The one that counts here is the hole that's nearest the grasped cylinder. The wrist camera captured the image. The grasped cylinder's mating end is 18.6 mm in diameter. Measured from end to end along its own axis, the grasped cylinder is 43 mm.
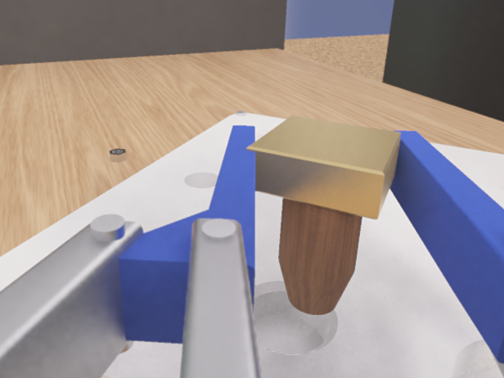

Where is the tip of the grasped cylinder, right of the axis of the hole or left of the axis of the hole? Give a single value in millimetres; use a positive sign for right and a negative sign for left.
6
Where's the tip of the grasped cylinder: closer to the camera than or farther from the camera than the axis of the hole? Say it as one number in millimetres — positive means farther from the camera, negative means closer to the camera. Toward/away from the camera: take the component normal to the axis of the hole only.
3
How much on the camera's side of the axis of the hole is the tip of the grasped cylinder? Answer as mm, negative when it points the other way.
-3
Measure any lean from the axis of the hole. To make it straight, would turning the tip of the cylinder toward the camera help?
No
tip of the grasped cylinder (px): [312, 298]
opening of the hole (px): [286, 313]
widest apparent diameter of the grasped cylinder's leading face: 49 px
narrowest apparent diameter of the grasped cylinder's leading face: 31 px
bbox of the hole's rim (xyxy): [243, 285, 329, 347]
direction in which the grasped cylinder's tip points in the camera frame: [-0.02, 0.94, 0.33]
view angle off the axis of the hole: 48°
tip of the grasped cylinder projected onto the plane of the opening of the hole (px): [310, 311]
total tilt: 2°
